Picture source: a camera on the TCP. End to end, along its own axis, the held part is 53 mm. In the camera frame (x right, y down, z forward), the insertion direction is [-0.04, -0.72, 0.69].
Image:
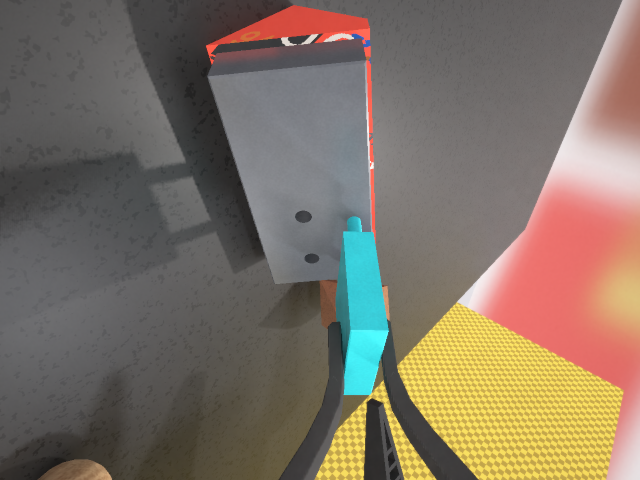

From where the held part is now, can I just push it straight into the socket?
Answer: Not yet. Swing the held part's rear end 3.0° farther from the camera, pivoting on its tip. Twist it 9.4° counterclockwise, as seen from its rear end. Move the held part 16.7 mm left and 2.6 mm closer to the camera. Then guide it straight in.
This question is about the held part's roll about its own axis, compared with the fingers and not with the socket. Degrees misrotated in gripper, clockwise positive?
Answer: +9.4°
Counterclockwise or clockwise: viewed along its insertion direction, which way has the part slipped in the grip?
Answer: It has slipped clockwise in the grip.
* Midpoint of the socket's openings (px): (307, 238)
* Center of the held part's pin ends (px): (350, 243)
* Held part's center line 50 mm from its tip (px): (361, 357)
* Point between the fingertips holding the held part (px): (359, 324)
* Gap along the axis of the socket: 0.9 mm
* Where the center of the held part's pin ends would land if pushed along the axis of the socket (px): (350, 241)
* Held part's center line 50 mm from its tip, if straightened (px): (360, 361)
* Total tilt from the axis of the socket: 3.0°
